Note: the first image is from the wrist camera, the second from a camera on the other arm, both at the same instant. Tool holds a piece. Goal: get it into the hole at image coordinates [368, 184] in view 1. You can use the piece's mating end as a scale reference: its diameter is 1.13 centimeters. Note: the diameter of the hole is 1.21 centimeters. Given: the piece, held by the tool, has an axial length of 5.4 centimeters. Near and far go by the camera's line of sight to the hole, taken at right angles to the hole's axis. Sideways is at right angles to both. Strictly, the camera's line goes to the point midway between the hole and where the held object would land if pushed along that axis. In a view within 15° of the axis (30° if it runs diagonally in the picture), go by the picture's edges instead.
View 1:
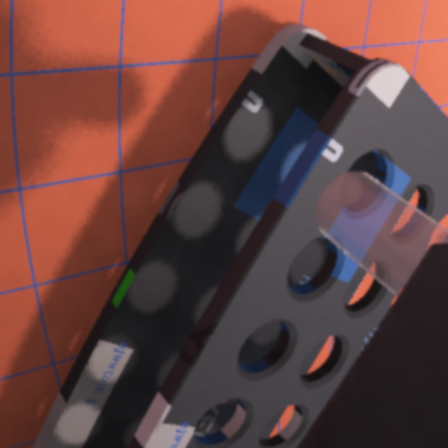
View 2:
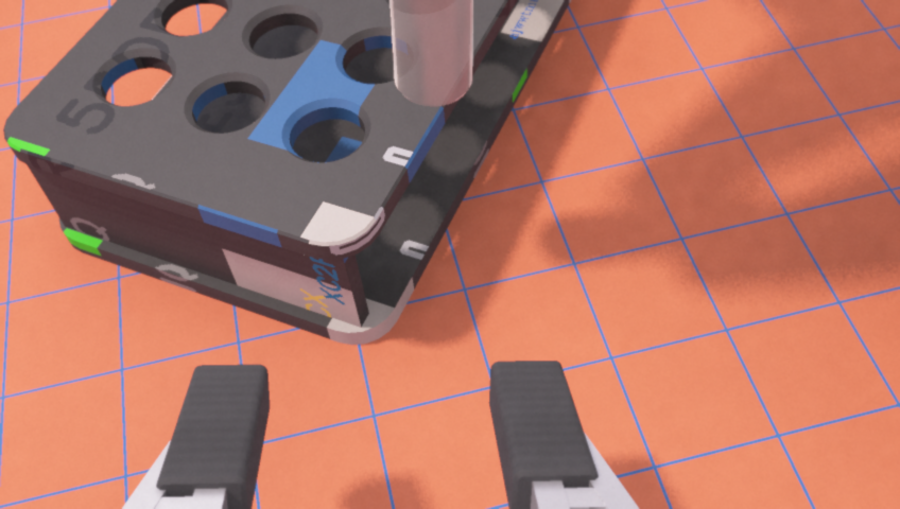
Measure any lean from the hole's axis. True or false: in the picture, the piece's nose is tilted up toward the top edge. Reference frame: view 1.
True
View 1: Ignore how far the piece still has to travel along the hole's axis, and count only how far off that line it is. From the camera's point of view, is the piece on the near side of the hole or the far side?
The near side.
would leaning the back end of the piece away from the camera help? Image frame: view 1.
yes
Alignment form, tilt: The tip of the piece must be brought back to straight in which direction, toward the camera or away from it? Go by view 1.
The tip must be brought back 1.8° toward the camera.
